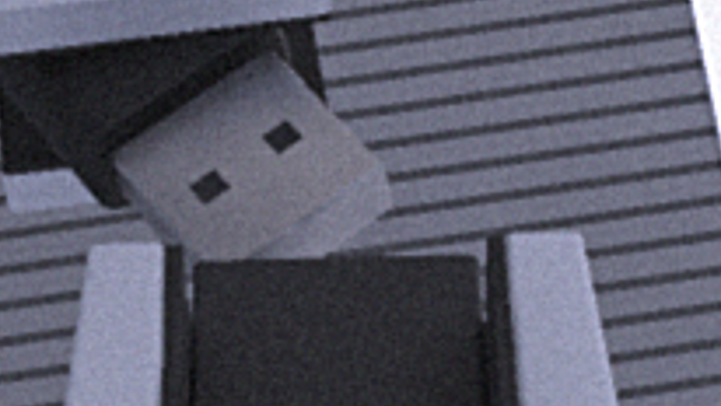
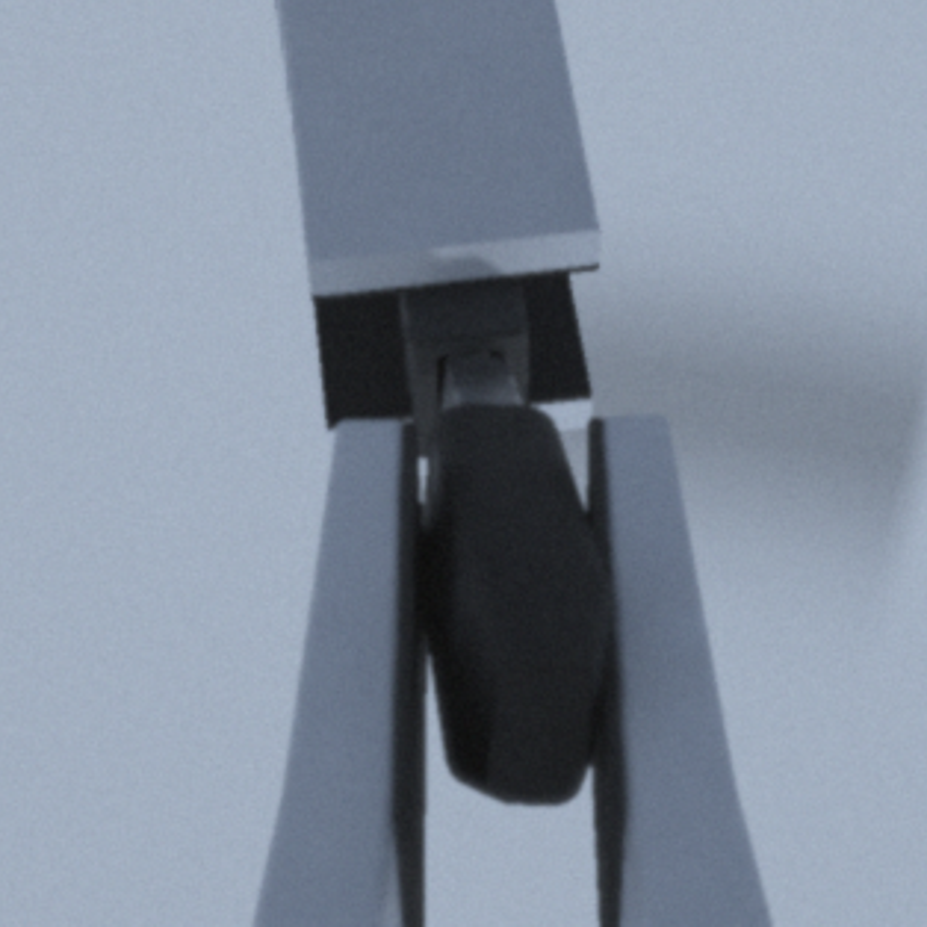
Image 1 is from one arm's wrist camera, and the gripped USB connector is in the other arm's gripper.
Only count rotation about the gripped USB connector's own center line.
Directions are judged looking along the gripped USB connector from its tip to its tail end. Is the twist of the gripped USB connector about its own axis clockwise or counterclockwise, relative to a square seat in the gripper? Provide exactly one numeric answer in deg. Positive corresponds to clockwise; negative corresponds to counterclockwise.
-7
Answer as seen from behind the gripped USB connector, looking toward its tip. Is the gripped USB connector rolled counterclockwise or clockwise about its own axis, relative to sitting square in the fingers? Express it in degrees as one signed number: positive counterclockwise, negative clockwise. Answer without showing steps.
-7
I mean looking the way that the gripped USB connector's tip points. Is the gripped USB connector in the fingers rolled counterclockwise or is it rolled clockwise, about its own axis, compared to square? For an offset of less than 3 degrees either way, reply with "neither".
Clockwise
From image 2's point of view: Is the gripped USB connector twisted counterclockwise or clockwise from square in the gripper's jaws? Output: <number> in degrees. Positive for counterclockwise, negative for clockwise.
-7
